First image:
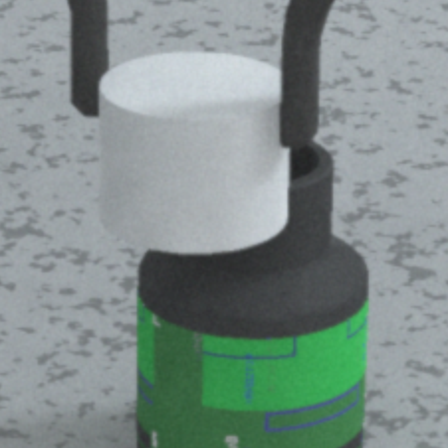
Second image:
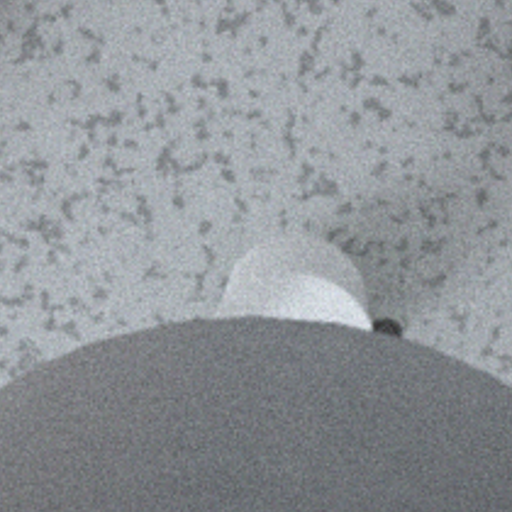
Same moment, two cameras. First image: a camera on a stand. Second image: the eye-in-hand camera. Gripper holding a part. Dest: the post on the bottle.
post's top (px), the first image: [255, 158]
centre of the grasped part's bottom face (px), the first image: [192, 217]
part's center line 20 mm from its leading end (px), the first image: [194, 102]
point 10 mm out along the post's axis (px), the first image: [256, 104]
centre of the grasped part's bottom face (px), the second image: [295, 300]
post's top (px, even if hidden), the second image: [296, 408]
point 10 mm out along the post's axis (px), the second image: [294, 432]
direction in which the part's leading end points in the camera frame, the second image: [-0.01, -0.39, 0.92]
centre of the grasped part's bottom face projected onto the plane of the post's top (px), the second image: [295, 298]
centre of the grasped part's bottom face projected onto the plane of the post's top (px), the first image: [192, 221]
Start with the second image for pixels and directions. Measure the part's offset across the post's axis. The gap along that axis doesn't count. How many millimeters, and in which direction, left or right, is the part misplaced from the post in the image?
1.5 mm, left
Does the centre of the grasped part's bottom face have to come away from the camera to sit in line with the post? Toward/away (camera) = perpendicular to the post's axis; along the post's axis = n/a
yes
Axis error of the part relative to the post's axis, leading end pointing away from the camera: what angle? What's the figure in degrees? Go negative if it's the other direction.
-1
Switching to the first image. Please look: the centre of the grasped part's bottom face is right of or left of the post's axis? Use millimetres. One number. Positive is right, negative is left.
-10.1
